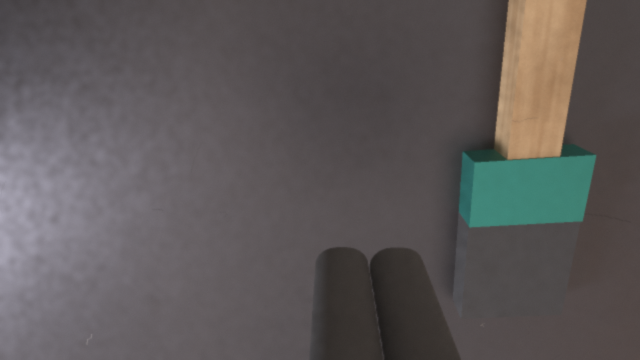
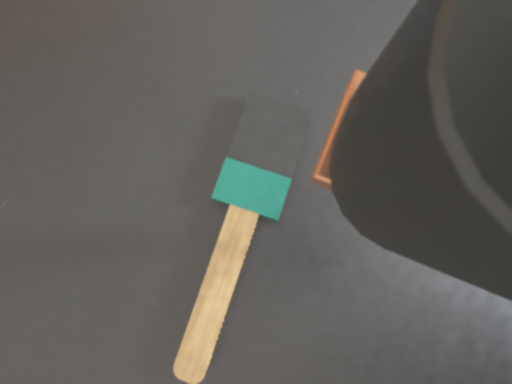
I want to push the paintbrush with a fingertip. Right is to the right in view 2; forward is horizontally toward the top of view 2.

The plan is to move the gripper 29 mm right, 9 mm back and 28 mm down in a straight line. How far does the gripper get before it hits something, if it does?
All the way
